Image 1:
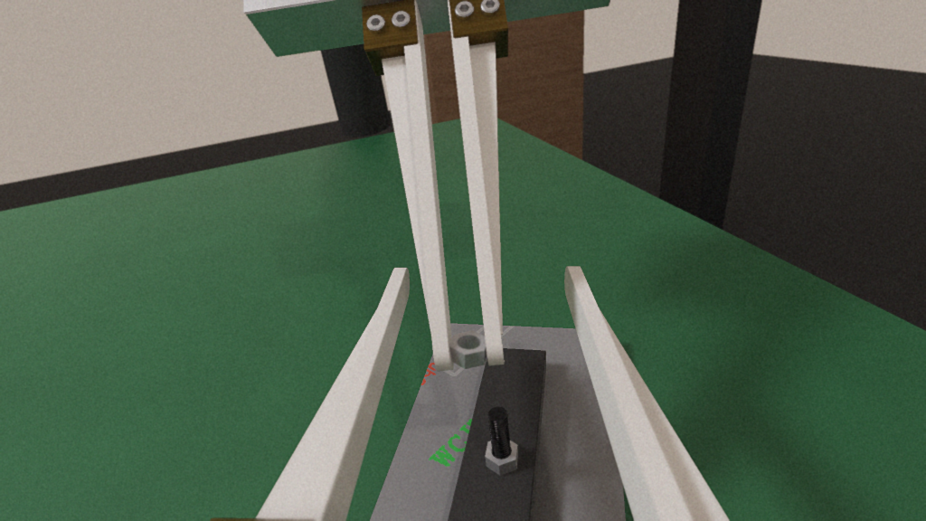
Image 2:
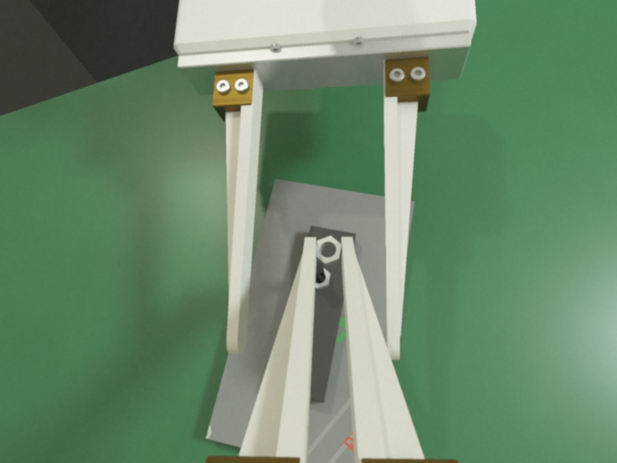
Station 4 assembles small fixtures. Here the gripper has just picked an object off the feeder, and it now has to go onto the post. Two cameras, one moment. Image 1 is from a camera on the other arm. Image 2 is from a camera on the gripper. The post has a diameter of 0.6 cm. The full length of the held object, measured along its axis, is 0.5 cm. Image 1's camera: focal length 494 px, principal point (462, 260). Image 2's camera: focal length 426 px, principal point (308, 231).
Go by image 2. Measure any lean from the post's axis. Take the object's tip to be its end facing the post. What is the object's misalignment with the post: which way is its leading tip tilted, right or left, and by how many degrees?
Right, 5.9 degrees
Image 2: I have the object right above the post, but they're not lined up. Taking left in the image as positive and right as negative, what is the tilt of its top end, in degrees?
5.9°
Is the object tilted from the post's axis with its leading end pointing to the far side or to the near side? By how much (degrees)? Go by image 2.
far side, 1.8°
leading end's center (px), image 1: (469, 357)
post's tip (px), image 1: (497, 413)
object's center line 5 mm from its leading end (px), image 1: (468, 342)
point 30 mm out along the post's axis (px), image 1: (489, 335)
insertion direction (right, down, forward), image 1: [0.11, 0.86, 0.50]
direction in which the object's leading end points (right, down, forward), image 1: [0.01, 0.89, 0.46]
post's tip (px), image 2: (317, 268)
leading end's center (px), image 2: (329, 252)
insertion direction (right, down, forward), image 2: [0.08, 0.34, 0.94]
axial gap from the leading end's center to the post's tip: 23.0 mm
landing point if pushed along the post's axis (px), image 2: (331, 267)
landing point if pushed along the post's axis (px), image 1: (476, 415)
